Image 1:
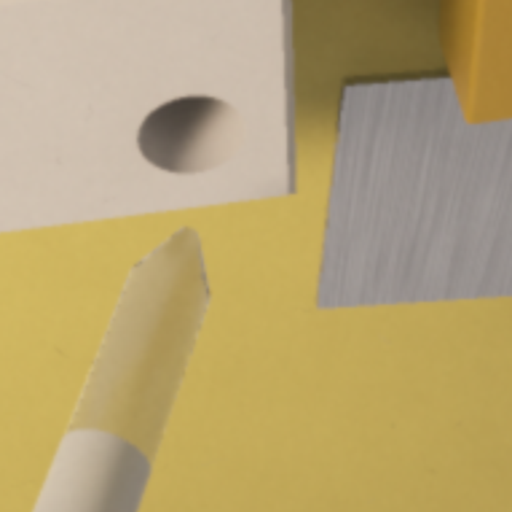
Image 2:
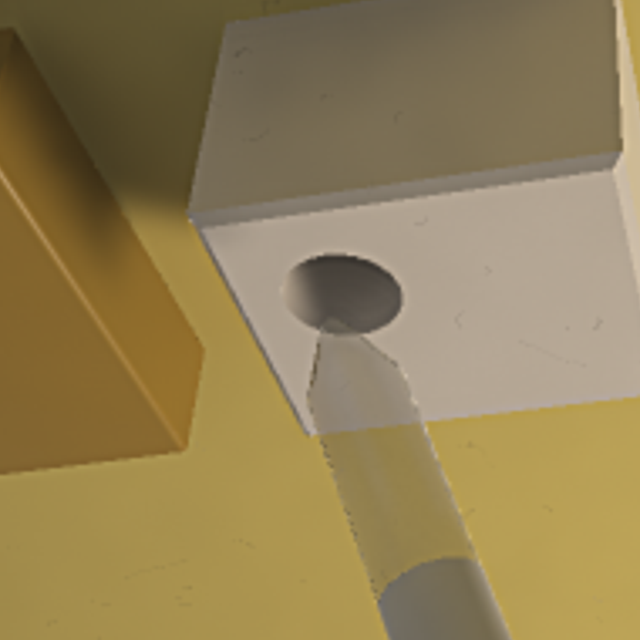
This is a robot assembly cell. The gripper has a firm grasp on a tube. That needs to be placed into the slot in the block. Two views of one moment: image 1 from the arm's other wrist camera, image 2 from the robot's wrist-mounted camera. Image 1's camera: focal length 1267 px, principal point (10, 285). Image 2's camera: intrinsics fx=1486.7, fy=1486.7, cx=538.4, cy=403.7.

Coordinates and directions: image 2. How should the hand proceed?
Tilt the tube's rear end 20 deg left and 4 deg to the far side, pivoting on its tip. Shift the tube 6.8 mm to the far side. Then push it straight in.
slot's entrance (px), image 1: (191, 135)
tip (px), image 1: (188, 234)
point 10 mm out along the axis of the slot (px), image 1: (198, 193)
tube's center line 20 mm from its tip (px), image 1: (143, 355)
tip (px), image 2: (332, 326)
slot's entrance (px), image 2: (342, 296)
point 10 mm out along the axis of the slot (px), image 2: (335, 363)
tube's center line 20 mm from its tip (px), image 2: (386, 470)
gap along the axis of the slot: 10.5 mm
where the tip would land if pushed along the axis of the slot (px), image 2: (340, 254)
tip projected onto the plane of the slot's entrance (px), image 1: (181, 173)
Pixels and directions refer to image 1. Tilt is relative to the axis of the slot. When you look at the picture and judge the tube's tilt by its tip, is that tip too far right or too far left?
The tip is too far right.
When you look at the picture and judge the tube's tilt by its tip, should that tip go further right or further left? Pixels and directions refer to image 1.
The tip should go further left.
